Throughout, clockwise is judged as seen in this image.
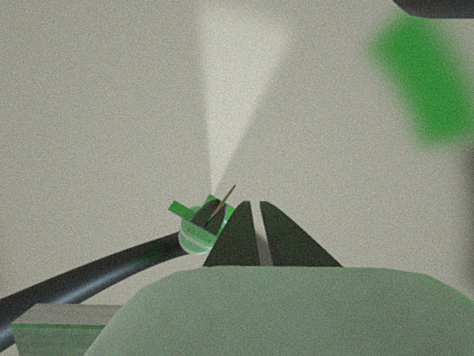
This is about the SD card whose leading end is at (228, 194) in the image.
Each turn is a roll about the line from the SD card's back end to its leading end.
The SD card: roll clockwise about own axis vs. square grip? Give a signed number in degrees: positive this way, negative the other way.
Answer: +6
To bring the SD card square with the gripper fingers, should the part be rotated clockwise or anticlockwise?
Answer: anticlockwise
